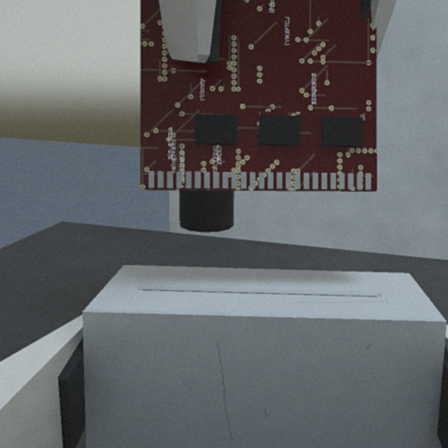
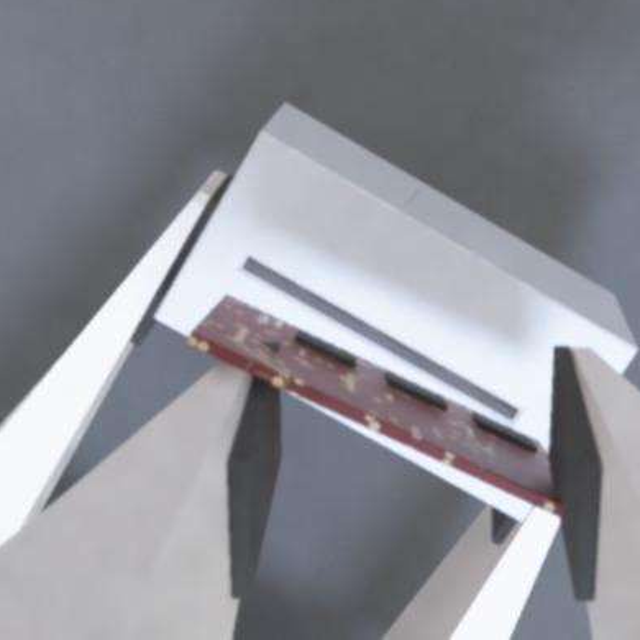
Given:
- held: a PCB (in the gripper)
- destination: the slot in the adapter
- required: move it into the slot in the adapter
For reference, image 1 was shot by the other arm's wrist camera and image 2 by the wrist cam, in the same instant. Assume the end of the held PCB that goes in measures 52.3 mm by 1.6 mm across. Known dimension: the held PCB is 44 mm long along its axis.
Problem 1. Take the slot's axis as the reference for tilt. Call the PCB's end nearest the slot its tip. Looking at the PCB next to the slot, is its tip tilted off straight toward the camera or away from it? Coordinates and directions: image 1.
Its tip is tilted off toward the camera.
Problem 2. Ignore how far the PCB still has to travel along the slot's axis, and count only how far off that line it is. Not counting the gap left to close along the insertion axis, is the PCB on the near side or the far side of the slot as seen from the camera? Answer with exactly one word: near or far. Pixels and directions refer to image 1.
far
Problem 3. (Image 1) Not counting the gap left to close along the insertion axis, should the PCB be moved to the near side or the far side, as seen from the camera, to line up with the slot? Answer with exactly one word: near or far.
near
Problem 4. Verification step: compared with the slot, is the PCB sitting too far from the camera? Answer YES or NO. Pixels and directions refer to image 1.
YES
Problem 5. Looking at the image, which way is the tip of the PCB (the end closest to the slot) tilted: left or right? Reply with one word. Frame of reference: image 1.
right
